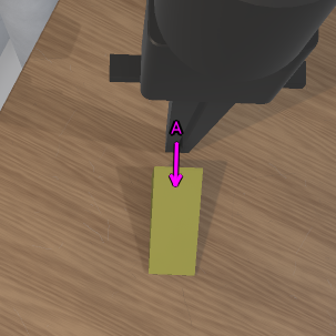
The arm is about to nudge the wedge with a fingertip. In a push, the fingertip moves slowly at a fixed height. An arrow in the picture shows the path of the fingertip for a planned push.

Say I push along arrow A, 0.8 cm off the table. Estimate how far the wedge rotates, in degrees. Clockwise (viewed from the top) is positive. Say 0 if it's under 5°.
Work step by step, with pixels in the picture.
The push goes from (176, 143) to (175, 184).
In the picture, it goes mostly down.
The center of mass is at (174, 209).
The push's line passes through the center of mass.
Pushing down, through the center of mass, slides it with almost no turn.
Answer: 0
